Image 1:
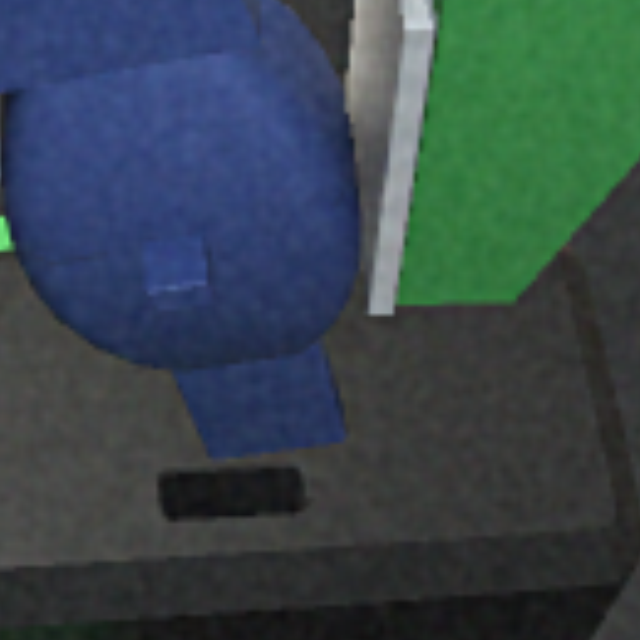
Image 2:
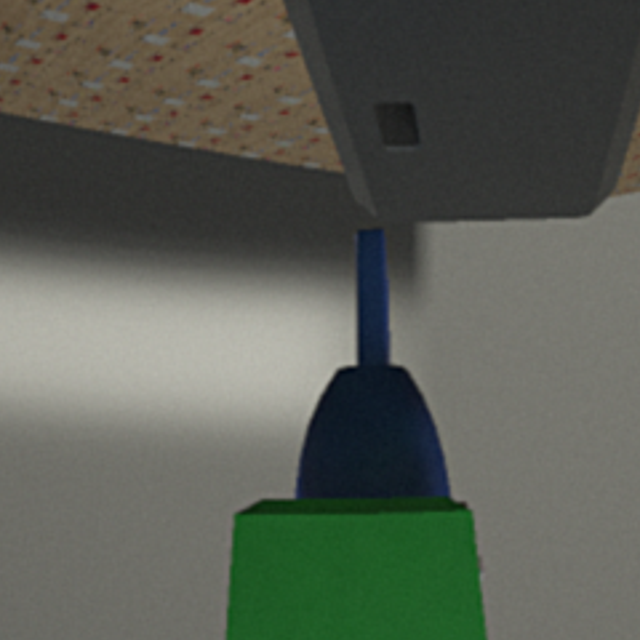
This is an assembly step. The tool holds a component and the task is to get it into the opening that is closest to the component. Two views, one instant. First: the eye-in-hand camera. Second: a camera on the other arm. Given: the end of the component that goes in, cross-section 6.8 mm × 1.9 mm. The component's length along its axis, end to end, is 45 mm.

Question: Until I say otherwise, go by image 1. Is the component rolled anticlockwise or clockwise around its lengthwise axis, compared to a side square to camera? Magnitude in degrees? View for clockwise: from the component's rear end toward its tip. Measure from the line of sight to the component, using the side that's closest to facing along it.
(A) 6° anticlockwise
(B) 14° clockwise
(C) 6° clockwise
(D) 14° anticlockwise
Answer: B
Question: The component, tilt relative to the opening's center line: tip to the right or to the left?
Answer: Right
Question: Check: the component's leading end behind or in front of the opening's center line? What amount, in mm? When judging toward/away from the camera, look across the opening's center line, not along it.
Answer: 1 mm in front
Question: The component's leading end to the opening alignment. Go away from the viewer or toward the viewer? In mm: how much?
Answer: 1 mm away
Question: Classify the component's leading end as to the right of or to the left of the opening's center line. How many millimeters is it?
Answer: 2 mm right
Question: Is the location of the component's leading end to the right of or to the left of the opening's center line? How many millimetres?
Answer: 2 mm right
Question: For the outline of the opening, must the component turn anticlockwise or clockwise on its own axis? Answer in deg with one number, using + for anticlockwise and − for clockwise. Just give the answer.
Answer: 3
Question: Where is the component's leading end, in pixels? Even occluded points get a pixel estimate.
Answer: [277, 436]
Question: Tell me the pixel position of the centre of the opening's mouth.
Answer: [234, 491]
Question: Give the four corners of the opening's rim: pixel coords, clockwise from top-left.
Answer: [159, 472], [302, 464], [308, 510], [164, 519]
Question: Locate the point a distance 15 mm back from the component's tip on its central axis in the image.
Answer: [212, 258]
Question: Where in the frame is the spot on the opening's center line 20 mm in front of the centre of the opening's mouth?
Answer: [263, 281]
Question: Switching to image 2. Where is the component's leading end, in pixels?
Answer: [373, 254]
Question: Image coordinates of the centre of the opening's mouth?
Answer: [397, 127]
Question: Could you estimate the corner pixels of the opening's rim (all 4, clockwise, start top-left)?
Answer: [372, 104], [413, 103], [420, 148], [384, 149]
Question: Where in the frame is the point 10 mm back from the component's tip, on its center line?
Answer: [374, 384]
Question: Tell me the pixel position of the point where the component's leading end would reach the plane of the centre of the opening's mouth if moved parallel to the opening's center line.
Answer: [375, 136]
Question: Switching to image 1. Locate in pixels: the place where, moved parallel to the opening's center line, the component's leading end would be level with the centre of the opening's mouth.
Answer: [263, 519]
